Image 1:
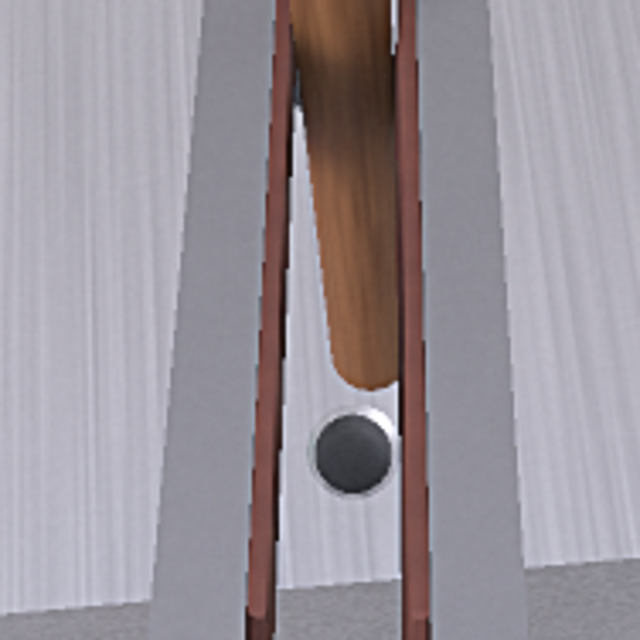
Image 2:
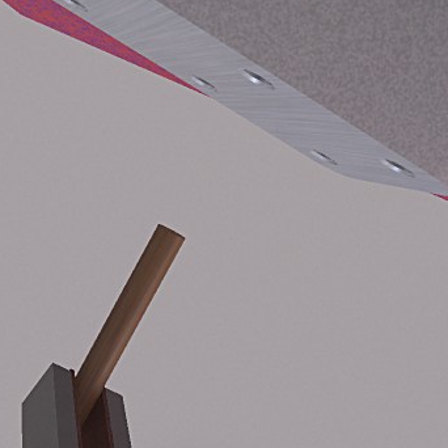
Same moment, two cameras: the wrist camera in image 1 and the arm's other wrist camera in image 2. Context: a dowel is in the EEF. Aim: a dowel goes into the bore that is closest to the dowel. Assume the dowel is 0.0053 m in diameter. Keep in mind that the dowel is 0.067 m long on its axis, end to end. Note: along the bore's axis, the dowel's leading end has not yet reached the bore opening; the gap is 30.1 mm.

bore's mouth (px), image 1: (353, 451)
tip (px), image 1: (371, 352)
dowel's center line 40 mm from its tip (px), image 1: (342, 33)
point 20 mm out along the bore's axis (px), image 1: (355, 363)
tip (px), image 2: (171, 231)
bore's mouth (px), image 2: (256, 79)
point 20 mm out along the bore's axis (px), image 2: (199, 180)
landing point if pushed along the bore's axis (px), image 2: (259, 76)
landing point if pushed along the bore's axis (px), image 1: (365, 487)
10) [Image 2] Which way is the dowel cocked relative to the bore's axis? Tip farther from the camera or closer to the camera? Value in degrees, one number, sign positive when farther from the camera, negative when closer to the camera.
-5.5
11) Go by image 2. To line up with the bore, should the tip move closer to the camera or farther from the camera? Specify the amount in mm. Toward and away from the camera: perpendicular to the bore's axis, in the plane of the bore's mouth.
farther, 2.8 mm
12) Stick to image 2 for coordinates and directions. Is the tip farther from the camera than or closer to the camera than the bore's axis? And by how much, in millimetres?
closer, 2.8 mm
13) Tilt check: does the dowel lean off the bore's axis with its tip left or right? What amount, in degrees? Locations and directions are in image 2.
left, 0.9°
